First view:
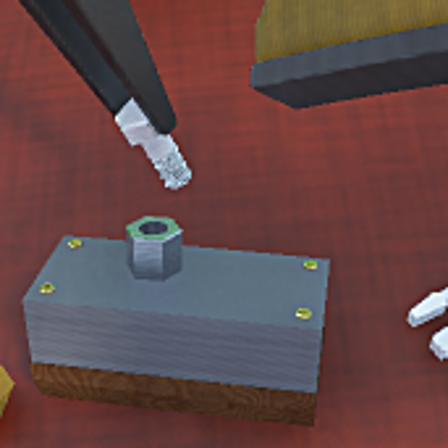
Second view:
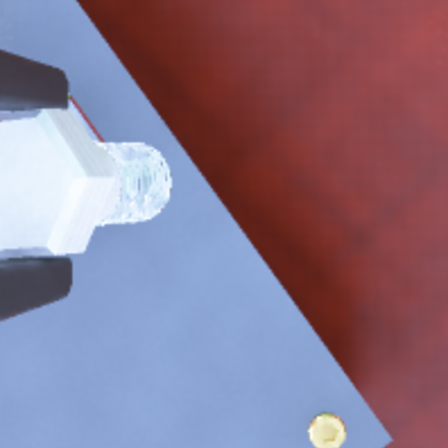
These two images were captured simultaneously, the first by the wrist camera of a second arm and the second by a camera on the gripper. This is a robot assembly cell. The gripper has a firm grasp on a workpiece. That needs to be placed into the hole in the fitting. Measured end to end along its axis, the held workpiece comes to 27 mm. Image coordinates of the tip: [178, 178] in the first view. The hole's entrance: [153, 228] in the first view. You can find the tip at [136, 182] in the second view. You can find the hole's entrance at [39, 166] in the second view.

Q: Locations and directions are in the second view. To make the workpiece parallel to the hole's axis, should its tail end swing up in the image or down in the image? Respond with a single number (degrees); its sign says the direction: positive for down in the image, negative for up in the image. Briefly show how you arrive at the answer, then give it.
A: Tip at [136, 182]
20 mm back along its center line: [44, 184]
If it were straight, that would be at [155, 202]
The difference has a component of 15.6 px up in the image
At about 11.33 px/mm, that's 15.6 / 11.33 = 1.4 mm
Its tail end leans asin(1.4 / 20) = 4° that way, so its tip points down in the image
=> 4

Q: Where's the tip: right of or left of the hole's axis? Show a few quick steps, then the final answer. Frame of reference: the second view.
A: Tip at [136, 182], hole at [39, 166]
Gap along the axis ≈ 12.6 mm
Pushed straight in, it lands at [126, 172]
Its miss has a component of 87.2 px right
Scale that way ≈ 9.51 px/mm
Offset = 87.2 / 9.51 = 9.2 mm
=> right
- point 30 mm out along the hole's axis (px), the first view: [151, 128]
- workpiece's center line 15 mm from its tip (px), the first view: [156, 141]
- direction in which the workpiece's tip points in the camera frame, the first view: [0.31, 0.52, 0.80]
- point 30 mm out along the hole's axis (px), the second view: [49, 192]
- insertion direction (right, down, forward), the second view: [-0.04, -0.09, 1.00]
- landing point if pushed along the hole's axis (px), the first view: [179, 218]
